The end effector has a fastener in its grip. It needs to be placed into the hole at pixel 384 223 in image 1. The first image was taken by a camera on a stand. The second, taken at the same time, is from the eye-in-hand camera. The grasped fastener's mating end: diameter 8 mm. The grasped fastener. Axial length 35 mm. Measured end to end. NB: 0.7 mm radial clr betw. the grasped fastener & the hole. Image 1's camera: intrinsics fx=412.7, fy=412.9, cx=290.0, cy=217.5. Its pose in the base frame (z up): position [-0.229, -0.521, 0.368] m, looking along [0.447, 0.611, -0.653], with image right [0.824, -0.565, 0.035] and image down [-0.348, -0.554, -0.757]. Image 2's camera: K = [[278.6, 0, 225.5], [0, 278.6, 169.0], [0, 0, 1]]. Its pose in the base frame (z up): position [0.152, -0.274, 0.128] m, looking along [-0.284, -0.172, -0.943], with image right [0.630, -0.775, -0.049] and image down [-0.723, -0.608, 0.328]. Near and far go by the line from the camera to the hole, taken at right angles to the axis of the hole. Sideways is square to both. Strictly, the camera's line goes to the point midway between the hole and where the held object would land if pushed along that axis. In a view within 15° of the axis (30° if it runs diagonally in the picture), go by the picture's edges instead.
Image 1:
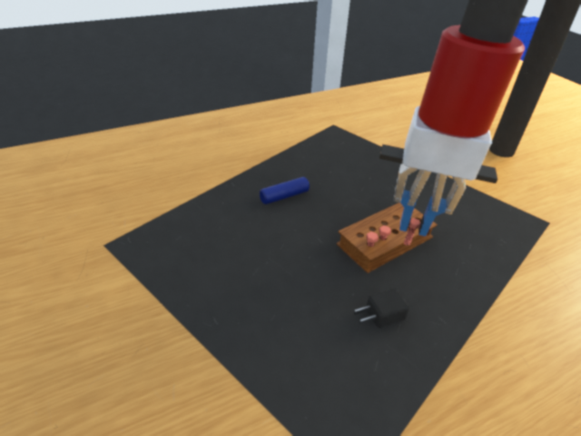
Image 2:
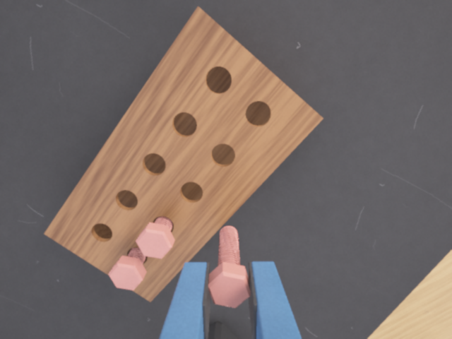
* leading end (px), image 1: x=406, y=243
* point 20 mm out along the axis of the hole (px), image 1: x=387, y=211
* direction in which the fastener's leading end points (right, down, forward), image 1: [-0.09, 0.76, 0.64]
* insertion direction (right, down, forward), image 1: [-0.04, 0.76, 0.65]
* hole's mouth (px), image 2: x=154, y=164
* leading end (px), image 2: x=228, y=233
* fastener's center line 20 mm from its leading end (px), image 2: x=229, y=262
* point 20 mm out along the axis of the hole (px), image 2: x=136, y=183
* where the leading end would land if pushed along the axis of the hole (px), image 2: x=228, y=232
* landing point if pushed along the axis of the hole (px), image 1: x=406, y=244
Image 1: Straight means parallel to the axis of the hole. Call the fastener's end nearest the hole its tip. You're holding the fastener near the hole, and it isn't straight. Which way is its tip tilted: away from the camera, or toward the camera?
toward
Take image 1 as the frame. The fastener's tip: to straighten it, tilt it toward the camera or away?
Away, by 2°.
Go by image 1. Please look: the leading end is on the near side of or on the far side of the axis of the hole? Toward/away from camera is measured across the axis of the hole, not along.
near side
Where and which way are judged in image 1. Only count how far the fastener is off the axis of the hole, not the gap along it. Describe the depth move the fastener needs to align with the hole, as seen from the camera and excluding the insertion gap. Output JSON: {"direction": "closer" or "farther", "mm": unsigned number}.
{"direction": "farther", "mm": 28}
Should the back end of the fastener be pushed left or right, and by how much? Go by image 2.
Left, 2°
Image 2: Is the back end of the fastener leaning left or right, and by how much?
Right, 2°
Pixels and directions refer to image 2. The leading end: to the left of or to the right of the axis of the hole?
right
